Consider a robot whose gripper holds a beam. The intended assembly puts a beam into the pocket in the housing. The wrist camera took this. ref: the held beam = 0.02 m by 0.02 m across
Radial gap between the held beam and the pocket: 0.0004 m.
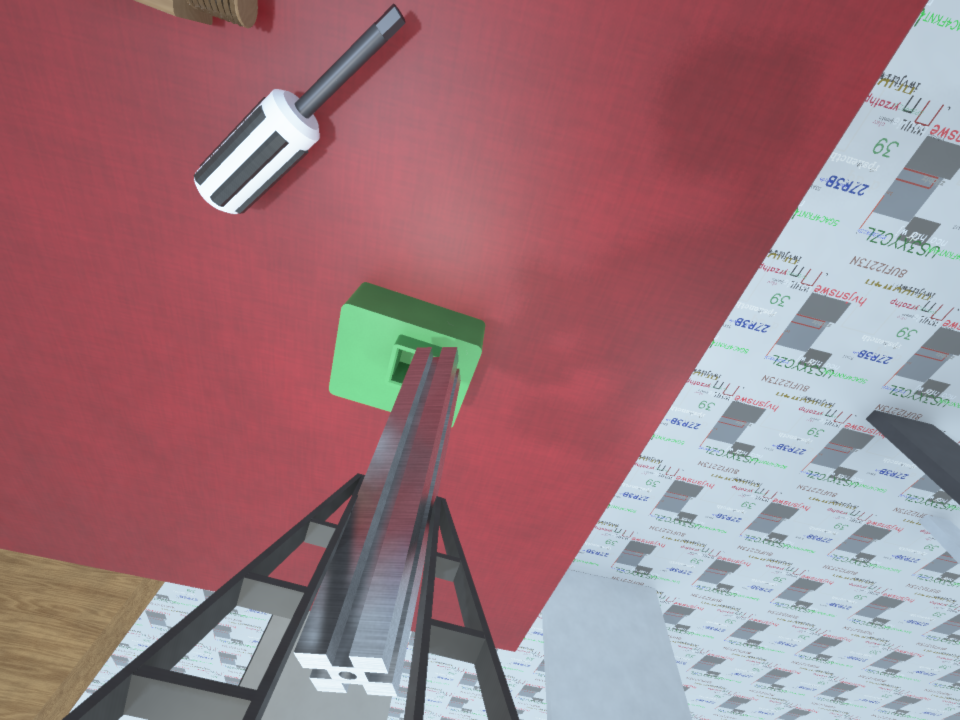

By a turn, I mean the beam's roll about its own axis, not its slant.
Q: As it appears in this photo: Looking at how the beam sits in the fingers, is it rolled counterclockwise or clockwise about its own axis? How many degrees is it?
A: 22 deg counterclockwise
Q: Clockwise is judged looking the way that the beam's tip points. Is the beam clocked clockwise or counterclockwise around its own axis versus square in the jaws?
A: Counterclockwise
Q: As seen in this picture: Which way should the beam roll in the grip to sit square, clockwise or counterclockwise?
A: Clockwise
